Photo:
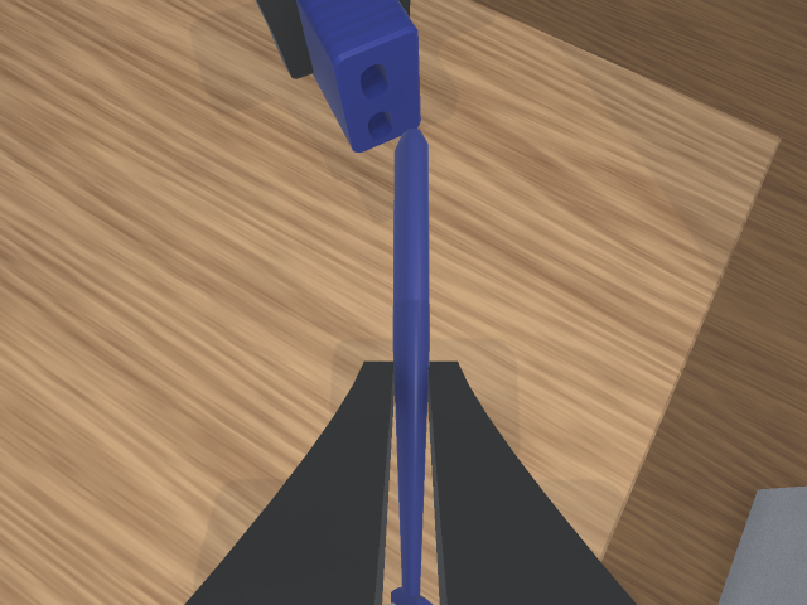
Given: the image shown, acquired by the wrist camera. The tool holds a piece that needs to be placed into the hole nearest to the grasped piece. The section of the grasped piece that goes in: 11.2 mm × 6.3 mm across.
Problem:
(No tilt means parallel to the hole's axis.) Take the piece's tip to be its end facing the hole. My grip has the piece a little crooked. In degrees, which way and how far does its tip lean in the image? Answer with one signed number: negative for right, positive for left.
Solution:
-27°
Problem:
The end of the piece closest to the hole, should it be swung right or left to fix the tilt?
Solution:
It should be swung left.
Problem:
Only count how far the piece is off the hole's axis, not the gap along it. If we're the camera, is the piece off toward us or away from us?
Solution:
toward us
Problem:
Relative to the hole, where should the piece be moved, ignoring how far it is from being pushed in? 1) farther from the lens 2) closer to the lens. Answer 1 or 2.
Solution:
1
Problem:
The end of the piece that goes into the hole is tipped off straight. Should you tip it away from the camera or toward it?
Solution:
away
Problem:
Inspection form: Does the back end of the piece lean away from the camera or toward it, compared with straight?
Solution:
The back end leans 3° away from the camera.
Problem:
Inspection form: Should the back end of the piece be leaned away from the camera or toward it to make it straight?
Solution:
The back end should be leaned 3° toward the camera.
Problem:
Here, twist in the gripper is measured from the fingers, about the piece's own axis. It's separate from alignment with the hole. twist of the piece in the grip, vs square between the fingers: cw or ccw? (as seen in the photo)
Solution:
cw
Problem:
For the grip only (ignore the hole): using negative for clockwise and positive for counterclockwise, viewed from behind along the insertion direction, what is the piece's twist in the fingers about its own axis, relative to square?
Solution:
-30°
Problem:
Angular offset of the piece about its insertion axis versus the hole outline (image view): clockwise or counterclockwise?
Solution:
clockwise
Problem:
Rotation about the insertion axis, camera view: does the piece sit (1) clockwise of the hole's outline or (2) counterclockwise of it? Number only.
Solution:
1
